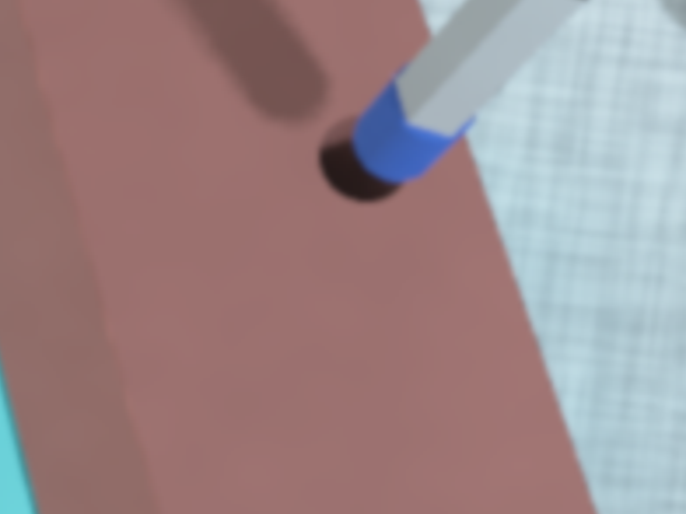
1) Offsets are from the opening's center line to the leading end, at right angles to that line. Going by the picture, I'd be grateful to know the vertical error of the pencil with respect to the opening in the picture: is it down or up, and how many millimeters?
Down, 2.7 mm
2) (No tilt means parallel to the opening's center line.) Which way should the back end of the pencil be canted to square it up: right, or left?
It should be canted left.
